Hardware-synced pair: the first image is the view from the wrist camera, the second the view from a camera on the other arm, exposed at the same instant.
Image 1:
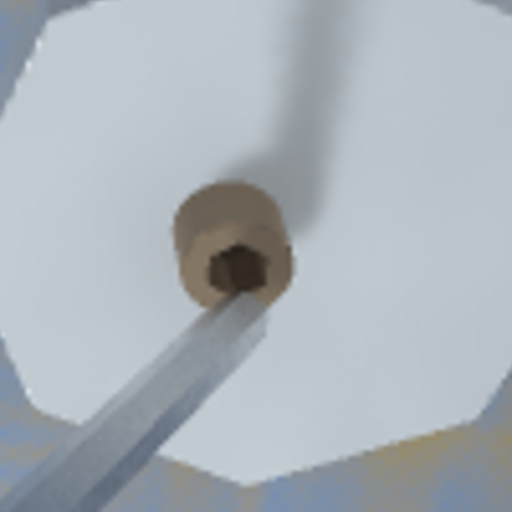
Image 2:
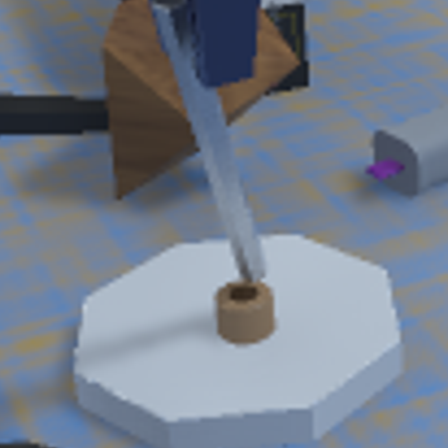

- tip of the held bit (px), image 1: [243, 317]
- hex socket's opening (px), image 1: [237, 271]
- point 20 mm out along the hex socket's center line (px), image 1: [267, 399]
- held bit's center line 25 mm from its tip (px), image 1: [160, 398]
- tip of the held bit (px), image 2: [254, 271]
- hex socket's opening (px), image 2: [243, 293]
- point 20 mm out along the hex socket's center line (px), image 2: [233, 198]
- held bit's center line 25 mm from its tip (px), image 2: [232, 199]
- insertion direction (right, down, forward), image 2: [0.05, 0.92, 0.39]
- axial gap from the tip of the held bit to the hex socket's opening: 3.8 mm
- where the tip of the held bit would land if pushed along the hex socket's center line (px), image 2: [255, 288]
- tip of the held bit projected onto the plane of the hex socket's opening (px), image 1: [238, 294]

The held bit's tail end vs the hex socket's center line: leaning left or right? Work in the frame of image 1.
left

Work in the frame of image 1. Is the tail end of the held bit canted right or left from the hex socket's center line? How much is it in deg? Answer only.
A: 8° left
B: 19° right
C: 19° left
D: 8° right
C

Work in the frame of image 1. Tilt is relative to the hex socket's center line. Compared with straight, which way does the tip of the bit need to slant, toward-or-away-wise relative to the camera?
Toward the camera

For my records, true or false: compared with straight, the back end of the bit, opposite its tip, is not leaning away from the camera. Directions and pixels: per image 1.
True

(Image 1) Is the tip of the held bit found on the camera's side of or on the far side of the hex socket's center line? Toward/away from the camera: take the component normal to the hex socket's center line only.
far side

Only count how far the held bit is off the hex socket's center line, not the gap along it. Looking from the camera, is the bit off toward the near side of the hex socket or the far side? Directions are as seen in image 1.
Far side
